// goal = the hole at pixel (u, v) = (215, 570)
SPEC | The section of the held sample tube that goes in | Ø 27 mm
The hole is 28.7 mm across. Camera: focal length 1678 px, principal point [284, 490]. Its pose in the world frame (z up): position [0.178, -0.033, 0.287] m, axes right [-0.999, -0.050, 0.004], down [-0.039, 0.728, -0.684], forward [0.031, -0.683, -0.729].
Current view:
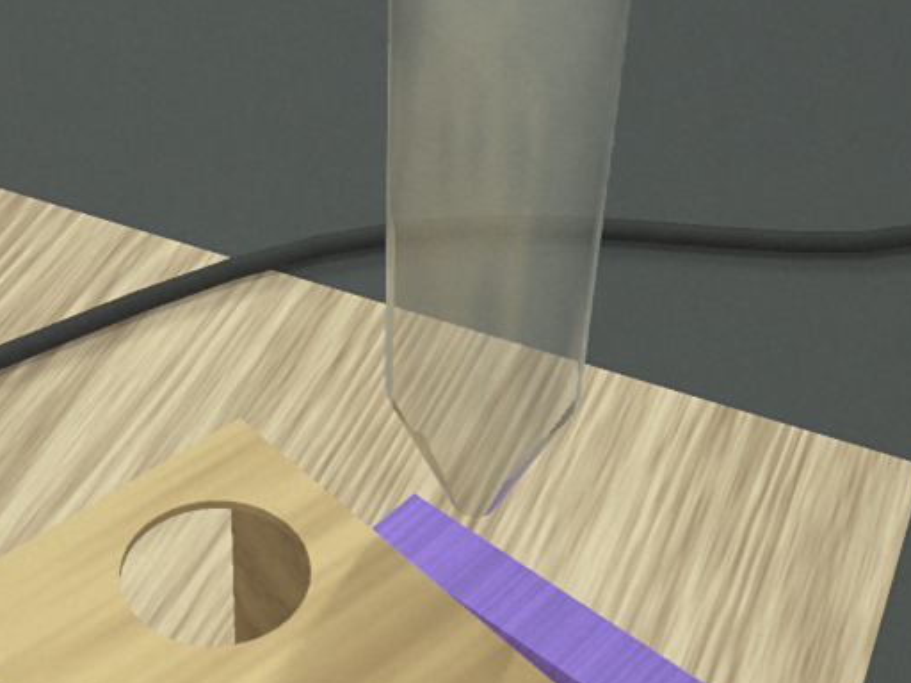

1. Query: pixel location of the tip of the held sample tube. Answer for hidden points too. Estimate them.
[474, 500]
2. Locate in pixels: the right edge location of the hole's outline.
[311, 575]
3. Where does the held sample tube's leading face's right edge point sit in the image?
[497, 501]
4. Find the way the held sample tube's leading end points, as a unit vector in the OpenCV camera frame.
[0.04, 0.68, 0.73]
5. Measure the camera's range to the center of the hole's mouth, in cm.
25.1 cm
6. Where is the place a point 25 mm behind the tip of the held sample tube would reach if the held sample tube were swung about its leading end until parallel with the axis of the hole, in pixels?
[490, 377]
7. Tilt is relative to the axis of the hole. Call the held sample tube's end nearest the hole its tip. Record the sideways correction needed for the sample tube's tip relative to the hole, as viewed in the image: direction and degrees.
Left, 2°
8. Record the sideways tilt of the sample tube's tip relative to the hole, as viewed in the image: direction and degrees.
Right, 2°
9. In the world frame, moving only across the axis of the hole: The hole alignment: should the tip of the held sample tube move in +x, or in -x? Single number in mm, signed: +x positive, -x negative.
38
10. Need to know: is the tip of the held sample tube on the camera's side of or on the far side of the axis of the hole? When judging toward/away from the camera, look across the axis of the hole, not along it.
far side
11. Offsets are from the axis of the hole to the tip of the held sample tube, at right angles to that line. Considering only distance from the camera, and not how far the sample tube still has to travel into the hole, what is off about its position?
It is too far from the camera
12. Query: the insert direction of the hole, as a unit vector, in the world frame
[0.00, 0.00, -1.00]
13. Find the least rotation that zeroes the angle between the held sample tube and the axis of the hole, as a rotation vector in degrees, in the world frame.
[0, -2, 0]
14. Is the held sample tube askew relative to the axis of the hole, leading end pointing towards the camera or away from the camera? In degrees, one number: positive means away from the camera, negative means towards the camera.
0
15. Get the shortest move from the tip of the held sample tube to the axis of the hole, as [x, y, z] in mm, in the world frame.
[38.2, 8.6, 0.0]
